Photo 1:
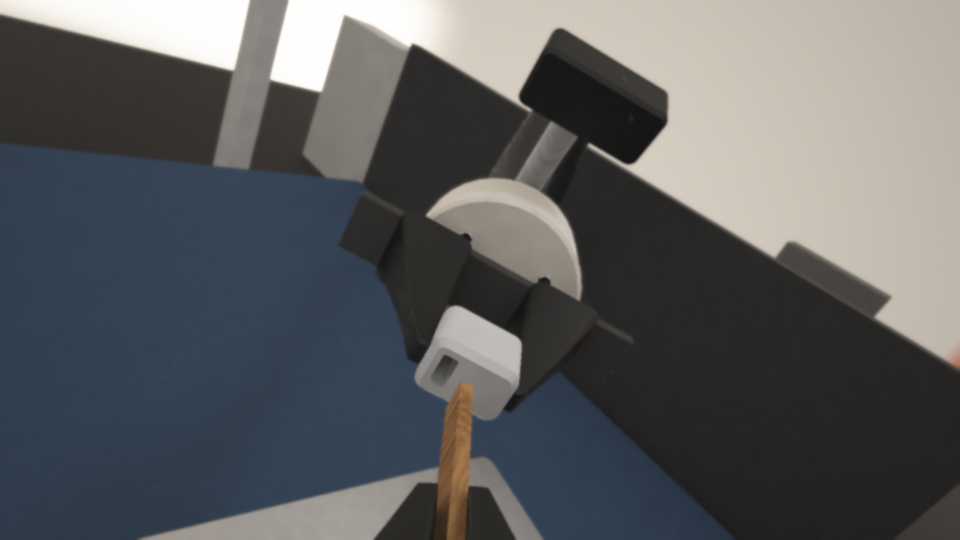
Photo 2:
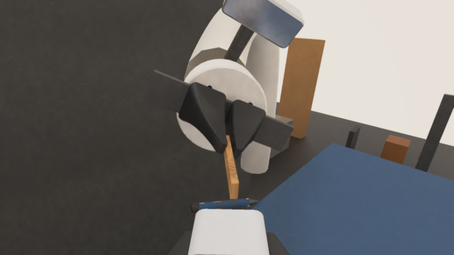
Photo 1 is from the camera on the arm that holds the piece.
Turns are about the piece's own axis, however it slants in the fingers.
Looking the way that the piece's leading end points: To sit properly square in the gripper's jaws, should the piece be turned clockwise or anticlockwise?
Anticlockwise

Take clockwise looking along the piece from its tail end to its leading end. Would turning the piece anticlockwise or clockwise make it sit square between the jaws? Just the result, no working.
Anticlockwise

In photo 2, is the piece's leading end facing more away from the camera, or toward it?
Toward

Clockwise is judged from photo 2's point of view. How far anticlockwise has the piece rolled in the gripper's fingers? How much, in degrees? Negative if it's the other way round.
+20.8

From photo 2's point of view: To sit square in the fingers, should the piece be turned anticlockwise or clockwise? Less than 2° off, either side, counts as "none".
Clockwise
